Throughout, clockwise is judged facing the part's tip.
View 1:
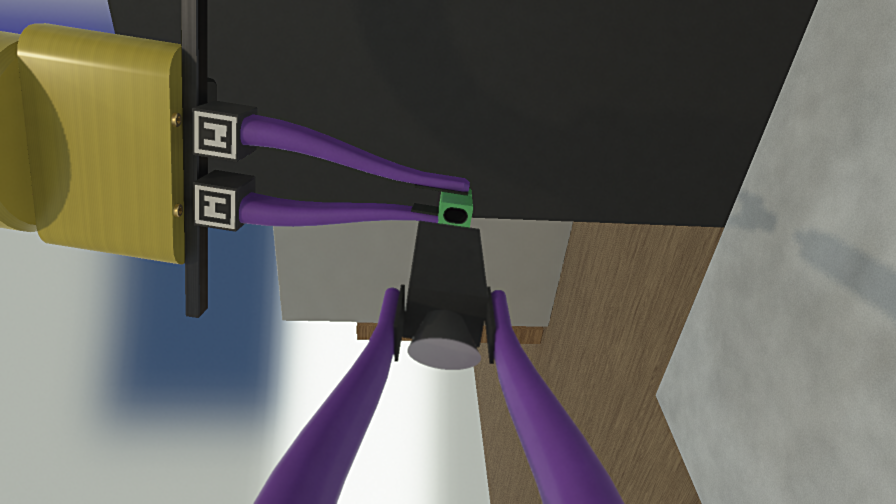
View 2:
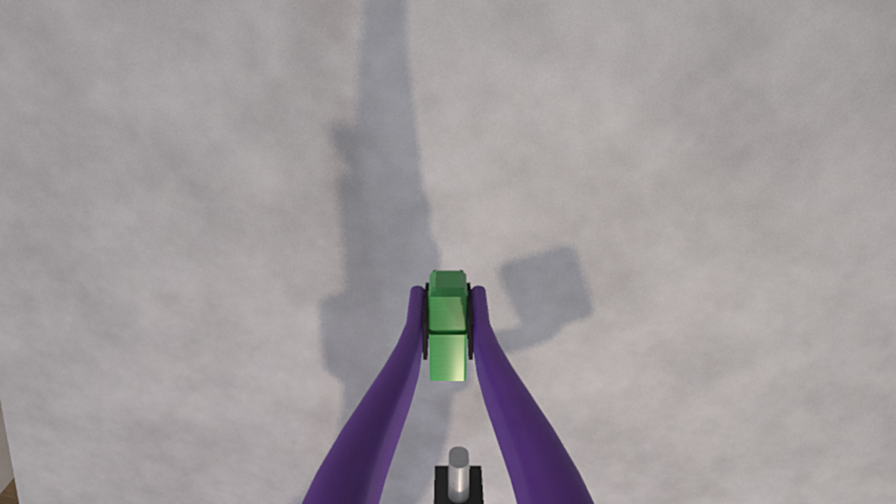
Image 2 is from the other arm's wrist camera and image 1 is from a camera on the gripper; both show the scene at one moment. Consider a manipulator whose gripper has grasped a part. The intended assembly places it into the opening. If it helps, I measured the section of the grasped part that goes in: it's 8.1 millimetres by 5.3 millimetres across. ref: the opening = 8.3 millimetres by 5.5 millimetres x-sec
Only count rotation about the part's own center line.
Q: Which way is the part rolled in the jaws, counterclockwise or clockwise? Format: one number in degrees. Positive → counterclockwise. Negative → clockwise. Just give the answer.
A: 7

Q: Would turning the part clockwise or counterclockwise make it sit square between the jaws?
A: Clockwise
